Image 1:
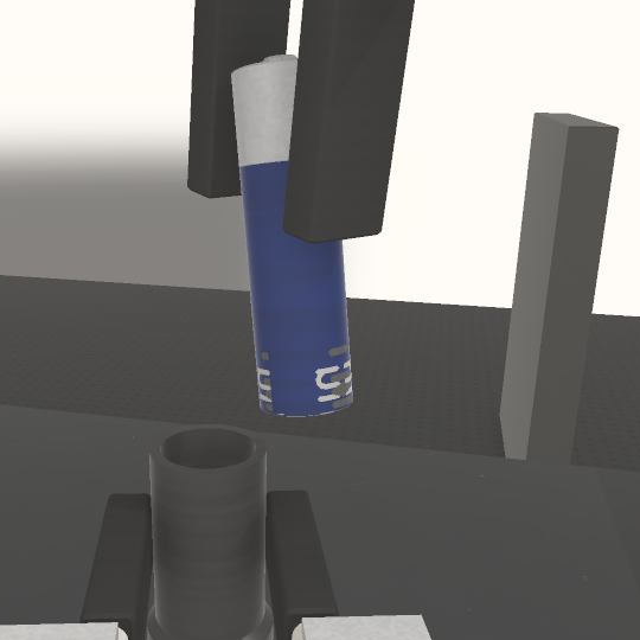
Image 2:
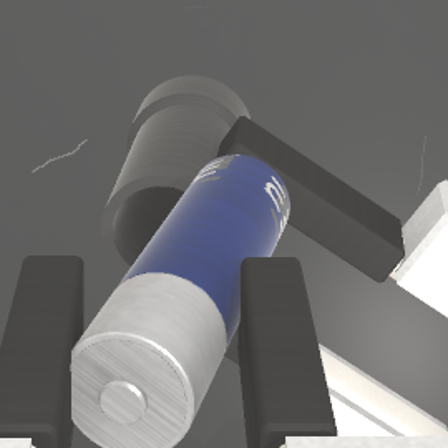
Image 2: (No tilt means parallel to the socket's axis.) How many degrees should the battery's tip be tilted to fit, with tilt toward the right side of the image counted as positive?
-9°

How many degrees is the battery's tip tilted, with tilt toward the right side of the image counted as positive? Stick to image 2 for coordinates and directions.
9°

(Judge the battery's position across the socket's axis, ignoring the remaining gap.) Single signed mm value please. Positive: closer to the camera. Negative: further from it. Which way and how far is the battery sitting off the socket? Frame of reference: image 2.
12

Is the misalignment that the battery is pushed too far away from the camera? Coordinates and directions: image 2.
No

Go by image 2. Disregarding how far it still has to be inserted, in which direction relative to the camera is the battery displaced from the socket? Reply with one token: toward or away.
toward

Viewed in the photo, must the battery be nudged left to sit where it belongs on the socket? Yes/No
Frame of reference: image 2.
Yes

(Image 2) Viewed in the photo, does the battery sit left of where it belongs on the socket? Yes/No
No

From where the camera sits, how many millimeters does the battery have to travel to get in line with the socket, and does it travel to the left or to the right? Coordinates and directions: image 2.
10 mm, to the left
